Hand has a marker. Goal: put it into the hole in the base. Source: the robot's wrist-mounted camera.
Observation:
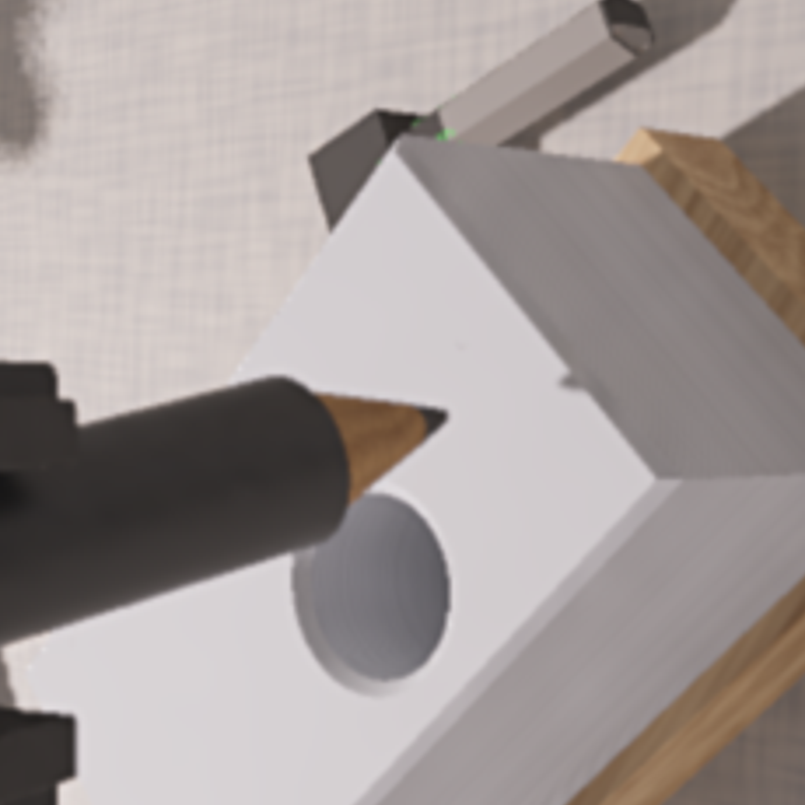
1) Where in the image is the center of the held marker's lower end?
(444, 415)
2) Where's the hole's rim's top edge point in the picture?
(362, 492)
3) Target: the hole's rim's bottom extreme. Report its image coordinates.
(374, 683)
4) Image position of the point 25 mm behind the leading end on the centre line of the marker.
(256, 470)
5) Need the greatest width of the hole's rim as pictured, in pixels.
191 px
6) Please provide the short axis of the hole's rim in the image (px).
139 px
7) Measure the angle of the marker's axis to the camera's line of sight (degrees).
46 degrees
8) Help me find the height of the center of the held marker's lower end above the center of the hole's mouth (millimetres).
8 mm
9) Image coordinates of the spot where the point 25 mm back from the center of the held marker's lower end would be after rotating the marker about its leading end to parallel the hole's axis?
(266, 417)
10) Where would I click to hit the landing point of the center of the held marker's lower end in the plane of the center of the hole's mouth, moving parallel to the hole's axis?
(496, 415)
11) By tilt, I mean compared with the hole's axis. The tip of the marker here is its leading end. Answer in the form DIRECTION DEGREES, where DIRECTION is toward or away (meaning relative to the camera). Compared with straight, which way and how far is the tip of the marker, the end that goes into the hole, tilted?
toward 5
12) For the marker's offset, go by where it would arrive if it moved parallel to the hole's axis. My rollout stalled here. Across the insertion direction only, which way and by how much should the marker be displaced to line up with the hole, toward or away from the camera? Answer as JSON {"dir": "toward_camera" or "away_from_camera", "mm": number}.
{"dir": "away_from_camera", "mm": 20}
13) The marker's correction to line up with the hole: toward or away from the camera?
Away
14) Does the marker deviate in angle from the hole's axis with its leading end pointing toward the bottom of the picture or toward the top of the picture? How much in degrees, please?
Up, 11 degrees
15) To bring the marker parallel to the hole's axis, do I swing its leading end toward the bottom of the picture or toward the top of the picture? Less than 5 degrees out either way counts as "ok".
Down
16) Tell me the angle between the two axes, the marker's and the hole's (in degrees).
12 degrees
